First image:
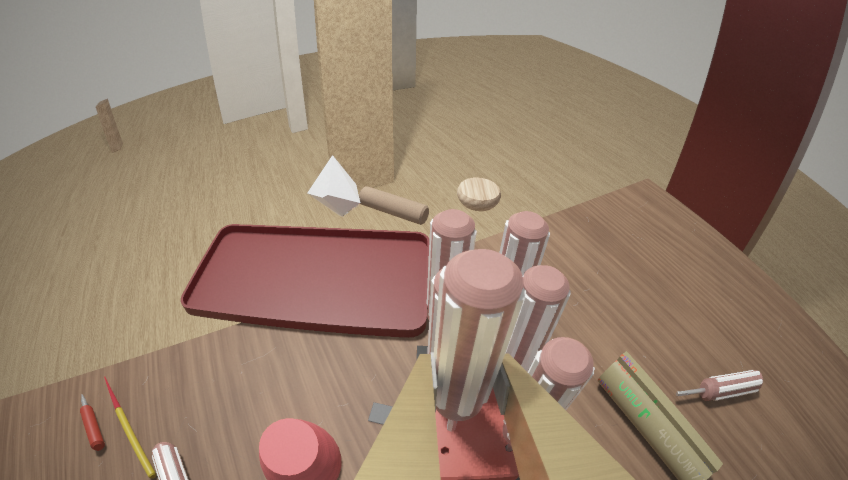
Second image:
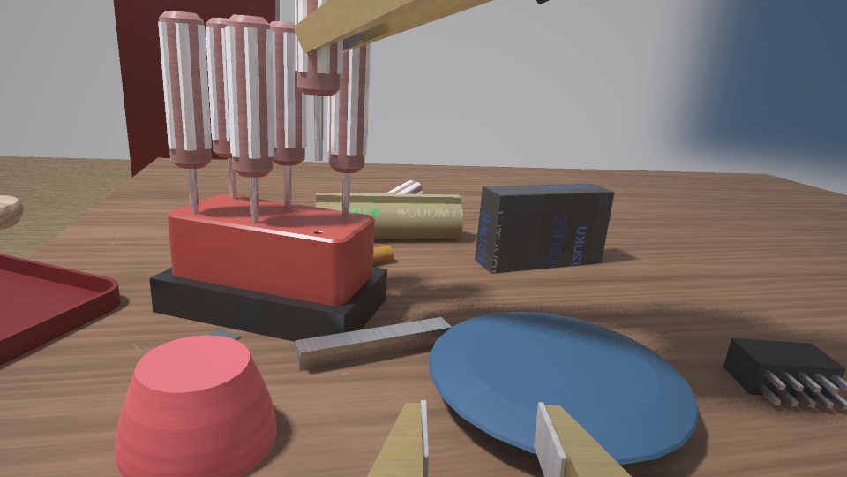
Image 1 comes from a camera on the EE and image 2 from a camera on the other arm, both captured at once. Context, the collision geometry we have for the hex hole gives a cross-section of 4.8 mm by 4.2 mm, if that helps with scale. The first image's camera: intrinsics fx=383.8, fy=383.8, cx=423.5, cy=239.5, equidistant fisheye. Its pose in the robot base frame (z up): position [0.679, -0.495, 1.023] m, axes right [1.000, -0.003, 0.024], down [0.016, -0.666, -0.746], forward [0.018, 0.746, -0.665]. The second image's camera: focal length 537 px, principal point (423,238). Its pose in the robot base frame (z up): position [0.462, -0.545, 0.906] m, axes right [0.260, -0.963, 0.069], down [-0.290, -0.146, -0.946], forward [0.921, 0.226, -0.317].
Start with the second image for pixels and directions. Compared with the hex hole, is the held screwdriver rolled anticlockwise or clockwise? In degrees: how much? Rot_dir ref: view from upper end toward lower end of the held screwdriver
Hard to tell from this view: probably between 16° clockwise and 14° anticlockwise. I'd look again from closer, or from another side.
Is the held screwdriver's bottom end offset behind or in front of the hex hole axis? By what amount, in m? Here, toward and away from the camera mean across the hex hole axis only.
0.0000 m
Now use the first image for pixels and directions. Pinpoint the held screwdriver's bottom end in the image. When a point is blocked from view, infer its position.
(451,427)
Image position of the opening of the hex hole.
(445,450)
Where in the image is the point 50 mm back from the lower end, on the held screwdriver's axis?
(463,377)
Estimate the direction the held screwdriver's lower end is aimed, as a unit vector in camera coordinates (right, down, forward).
[-0.02, 0.75, 0.66]
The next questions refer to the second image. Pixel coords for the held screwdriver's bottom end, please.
(318,160)
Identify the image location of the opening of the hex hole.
(318,232)
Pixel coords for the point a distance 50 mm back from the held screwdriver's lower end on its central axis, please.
(319,48)
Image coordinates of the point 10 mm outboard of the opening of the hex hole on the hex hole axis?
(318,213)
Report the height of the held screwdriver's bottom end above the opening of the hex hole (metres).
0.0362 m
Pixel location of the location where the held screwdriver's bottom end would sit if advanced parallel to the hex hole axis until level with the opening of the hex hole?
(318,232)
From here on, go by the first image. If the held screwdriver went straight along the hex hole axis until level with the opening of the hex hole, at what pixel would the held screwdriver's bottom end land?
(445,450)
